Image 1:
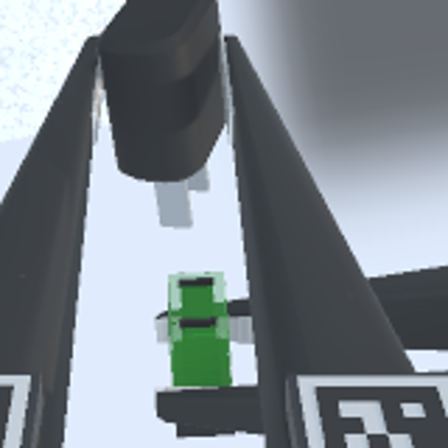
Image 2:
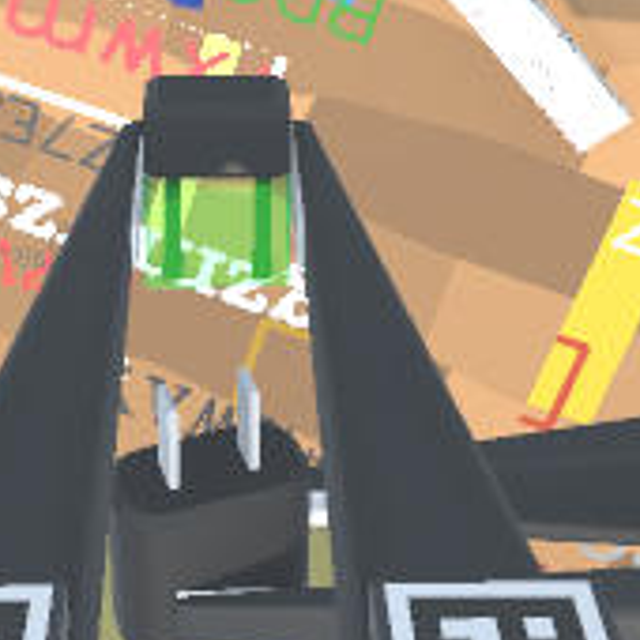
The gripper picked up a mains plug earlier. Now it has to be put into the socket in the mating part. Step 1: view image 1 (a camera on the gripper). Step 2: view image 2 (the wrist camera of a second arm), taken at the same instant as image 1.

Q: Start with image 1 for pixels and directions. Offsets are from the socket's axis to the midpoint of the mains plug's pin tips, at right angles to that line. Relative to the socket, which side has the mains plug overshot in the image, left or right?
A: Left
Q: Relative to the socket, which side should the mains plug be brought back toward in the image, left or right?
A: Right
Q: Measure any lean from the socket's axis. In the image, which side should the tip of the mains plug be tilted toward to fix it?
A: Left
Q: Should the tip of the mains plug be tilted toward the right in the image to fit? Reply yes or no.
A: no
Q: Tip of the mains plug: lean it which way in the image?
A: Left
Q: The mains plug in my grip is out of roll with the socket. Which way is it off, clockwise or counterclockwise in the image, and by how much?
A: Clockwise, by 18°.
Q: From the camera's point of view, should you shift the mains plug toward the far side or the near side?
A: The near side
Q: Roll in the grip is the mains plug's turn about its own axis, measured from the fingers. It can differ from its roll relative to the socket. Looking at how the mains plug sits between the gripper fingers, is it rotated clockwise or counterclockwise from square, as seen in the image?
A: Clockwise
